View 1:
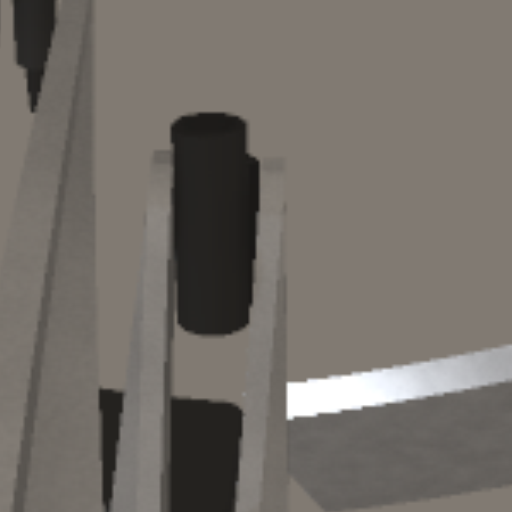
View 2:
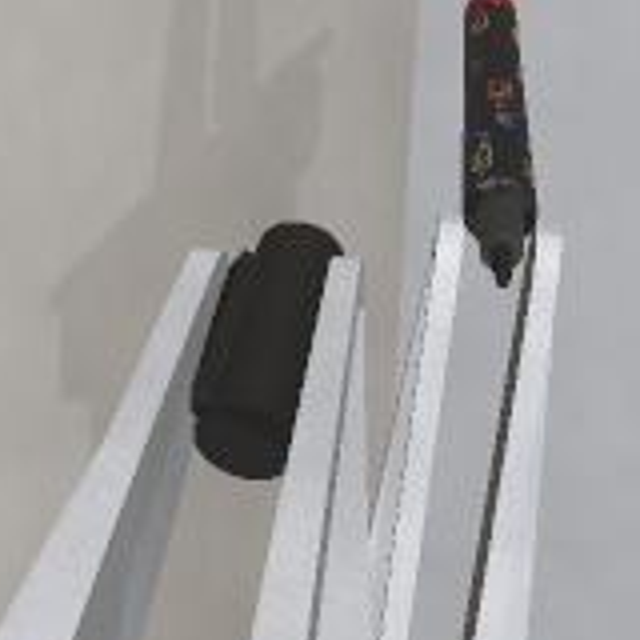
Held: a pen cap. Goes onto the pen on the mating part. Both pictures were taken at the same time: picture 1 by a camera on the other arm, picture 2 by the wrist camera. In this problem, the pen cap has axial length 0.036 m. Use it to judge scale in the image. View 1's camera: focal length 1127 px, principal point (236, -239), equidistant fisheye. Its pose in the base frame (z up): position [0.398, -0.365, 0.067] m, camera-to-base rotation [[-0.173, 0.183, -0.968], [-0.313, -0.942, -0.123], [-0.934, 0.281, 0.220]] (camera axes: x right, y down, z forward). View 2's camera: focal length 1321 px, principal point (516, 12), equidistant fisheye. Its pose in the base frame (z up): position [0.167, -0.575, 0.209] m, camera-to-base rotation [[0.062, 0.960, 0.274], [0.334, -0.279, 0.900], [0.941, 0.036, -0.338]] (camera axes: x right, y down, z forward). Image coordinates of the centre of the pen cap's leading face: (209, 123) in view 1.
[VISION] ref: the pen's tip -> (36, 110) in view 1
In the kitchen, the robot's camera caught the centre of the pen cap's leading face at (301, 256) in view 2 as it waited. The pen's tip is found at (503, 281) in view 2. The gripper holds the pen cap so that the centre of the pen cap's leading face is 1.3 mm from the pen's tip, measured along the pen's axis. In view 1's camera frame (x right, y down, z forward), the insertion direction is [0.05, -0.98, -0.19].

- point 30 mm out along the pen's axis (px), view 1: (41, 261)
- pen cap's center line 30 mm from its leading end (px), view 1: (212, 290)
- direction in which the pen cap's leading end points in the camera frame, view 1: [-0.01, -1.00, 0.00]
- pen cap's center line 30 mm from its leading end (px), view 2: (255, 410)
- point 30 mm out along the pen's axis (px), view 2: (509, 401)
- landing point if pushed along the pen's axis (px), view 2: (302, 252)
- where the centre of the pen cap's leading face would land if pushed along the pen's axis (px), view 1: (209, 116)

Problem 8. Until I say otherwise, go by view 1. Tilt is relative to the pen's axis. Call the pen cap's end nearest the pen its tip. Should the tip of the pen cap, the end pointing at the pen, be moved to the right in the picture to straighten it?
Yes

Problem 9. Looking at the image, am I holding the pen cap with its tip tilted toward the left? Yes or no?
Yes

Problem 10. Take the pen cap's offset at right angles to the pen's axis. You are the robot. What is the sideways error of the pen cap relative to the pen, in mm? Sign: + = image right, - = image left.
+27.2 mm

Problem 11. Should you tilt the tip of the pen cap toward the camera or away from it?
toward

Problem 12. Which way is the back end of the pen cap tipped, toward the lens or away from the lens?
Toward the lens

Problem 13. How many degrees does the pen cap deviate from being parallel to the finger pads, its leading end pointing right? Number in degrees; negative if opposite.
-4

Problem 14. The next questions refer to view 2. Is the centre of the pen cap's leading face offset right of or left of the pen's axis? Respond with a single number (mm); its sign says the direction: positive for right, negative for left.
-27.2
